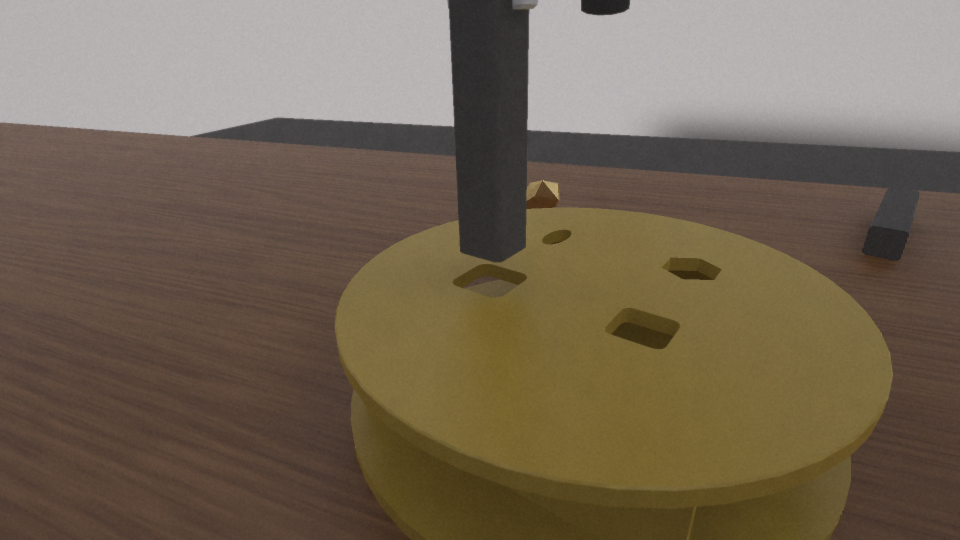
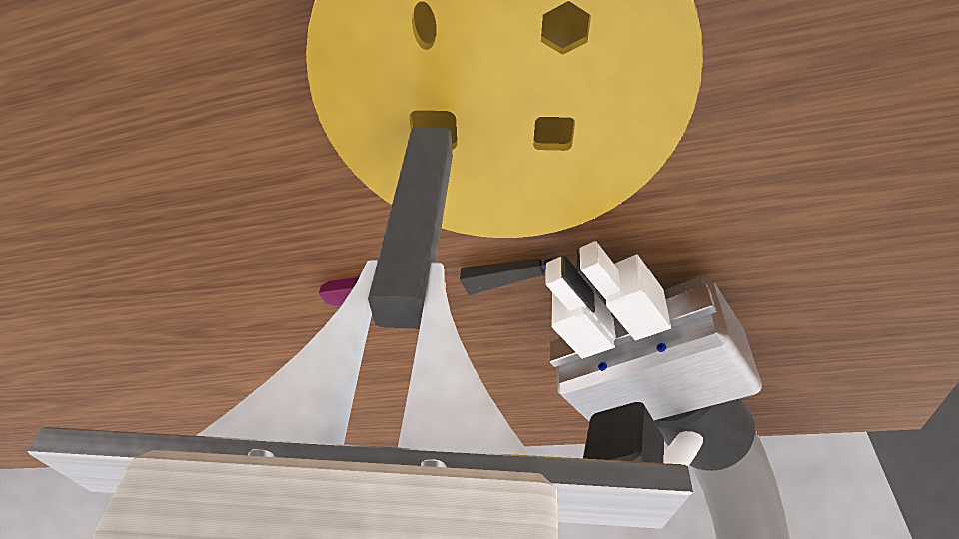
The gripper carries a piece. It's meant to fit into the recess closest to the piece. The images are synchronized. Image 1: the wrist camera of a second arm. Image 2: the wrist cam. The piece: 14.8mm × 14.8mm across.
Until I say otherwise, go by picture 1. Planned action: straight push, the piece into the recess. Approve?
Yes. It's lined up and straight, so slide it straight in.
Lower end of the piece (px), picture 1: [493, 249]
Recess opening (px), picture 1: [490, 279]
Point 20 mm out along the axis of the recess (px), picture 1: [488, 215]
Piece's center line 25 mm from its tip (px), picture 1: [491, 163]
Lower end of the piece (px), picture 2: [431, 143]
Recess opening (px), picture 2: [433, 130]
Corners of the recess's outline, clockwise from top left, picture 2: [407, 109], [455, 111], [457, 150], [412, 149]
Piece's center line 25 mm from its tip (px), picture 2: [422, 188]
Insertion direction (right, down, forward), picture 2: [0.06, -0.76, 0.65]
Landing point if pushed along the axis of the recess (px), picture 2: [434, 128]
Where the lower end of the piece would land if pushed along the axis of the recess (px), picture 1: [493, 278]
